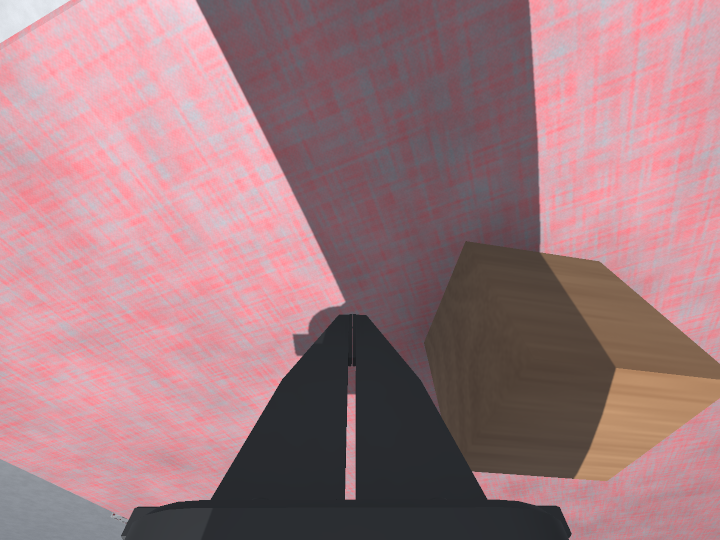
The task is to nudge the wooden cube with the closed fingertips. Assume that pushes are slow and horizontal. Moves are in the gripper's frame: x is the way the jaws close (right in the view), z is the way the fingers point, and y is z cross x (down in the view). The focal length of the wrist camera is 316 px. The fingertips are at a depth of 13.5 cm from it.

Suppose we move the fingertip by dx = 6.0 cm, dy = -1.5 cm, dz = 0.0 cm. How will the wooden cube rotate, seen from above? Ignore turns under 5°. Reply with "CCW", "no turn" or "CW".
CW

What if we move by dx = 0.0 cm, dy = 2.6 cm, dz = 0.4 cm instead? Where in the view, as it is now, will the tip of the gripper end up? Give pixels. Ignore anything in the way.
(352, 353)
